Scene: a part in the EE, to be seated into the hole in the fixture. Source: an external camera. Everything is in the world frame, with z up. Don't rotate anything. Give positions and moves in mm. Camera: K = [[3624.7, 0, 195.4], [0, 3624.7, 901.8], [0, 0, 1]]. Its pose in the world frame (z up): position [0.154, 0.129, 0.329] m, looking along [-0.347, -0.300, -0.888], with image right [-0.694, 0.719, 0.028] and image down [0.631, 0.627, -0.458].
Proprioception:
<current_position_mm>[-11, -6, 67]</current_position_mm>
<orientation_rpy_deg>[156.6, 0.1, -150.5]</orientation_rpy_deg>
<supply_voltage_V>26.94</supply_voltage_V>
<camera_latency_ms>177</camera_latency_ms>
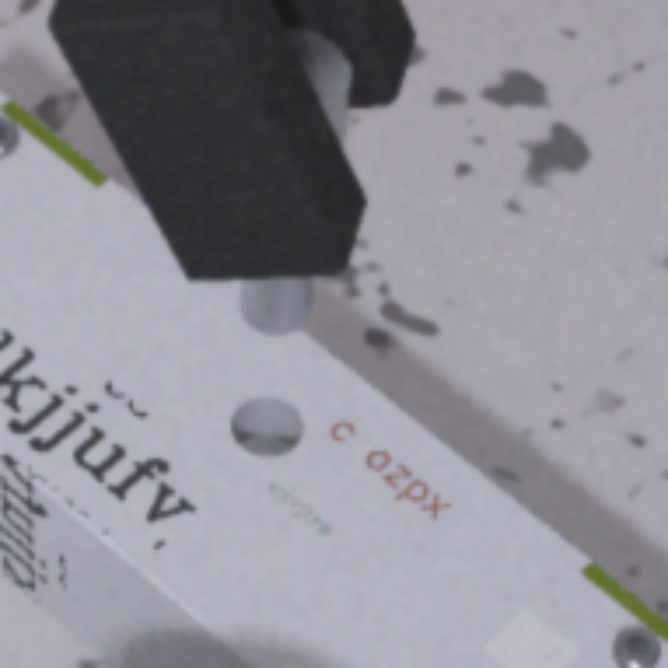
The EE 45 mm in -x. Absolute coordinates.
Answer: [-56, -6, 67]
